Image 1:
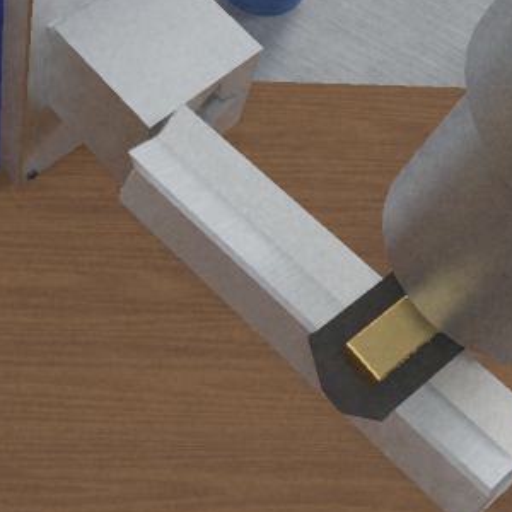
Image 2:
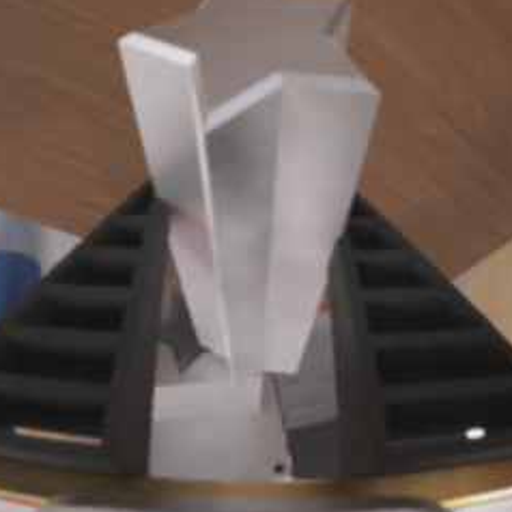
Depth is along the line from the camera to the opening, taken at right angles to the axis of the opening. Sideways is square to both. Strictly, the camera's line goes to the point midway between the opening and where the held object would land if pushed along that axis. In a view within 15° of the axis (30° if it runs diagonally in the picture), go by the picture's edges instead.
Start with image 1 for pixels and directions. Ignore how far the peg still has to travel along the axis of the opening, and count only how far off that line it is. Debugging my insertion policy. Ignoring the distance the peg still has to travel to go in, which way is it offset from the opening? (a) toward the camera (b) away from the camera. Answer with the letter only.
a

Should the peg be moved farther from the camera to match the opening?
Yes

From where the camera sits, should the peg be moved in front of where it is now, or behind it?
behind

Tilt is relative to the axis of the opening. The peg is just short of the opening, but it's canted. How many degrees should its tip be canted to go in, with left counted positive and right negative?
-4°

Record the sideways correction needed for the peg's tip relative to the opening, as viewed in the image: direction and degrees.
Right, 4°

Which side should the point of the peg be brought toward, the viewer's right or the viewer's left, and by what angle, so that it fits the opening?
The viewer's right, 4°

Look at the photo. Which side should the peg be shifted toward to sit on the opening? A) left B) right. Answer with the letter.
B

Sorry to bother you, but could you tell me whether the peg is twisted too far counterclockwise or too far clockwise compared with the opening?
Clockwise

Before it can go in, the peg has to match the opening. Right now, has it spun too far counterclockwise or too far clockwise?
clockwise

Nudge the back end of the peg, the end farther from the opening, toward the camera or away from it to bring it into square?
Away from it

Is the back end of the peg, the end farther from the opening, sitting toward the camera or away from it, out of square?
Toward the camera
